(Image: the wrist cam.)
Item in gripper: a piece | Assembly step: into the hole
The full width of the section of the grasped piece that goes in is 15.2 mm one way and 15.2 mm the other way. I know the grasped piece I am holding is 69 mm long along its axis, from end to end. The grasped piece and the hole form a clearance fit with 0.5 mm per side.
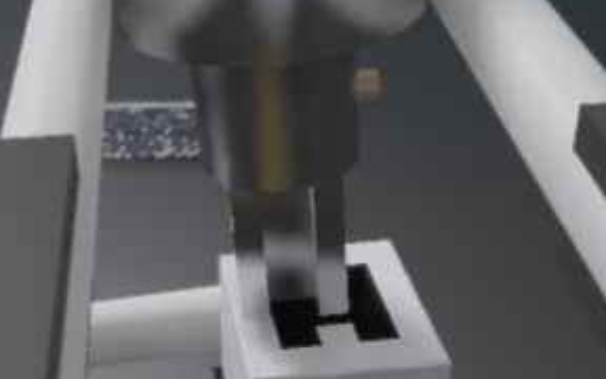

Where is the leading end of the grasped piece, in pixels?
(288, 284)

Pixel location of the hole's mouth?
(326, 303)

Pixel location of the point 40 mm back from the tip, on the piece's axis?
(271, 48)

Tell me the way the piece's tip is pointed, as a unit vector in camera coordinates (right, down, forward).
[0.14, 0.88, 0.45]

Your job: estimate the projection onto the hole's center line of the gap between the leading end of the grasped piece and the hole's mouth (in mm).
2.1 mm

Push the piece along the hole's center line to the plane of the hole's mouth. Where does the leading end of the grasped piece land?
(288, 295)

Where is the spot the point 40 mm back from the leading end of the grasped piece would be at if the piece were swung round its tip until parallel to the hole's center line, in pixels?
(292, 47)

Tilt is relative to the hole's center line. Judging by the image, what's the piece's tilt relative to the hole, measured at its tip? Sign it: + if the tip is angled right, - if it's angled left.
4°

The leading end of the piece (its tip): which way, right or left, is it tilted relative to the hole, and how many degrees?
Right, 4°

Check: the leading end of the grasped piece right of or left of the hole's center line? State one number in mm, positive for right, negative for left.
-5.6

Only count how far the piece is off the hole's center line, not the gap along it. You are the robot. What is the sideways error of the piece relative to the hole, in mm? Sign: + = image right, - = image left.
-5.6 mm

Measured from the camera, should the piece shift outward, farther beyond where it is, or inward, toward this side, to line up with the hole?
Inward

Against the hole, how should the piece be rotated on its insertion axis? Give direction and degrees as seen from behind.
Anticlockwise 5°

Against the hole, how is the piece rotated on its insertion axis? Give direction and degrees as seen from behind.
Clockwise 5°

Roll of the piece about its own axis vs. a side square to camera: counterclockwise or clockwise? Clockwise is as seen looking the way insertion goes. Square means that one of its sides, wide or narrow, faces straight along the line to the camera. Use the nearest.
counterclockwise
